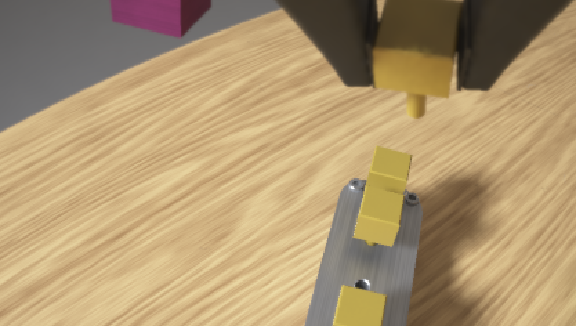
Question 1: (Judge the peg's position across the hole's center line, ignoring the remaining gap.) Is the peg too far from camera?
No
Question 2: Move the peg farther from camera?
Yes
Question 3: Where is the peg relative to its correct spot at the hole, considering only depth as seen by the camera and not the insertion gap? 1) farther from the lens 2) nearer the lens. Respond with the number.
2
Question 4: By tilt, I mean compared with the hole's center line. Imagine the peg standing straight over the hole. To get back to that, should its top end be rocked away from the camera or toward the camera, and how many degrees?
Away from the camera, 22 degrees.
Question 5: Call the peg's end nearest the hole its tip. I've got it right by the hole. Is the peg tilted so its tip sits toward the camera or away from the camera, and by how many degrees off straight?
Tip away from the camera, 22°
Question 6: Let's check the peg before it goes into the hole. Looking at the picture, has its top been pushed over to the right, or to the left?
Left
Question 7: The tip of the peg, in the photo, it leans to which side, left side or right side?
right
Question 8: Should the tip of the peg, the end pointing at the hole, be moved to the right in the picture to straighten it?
No
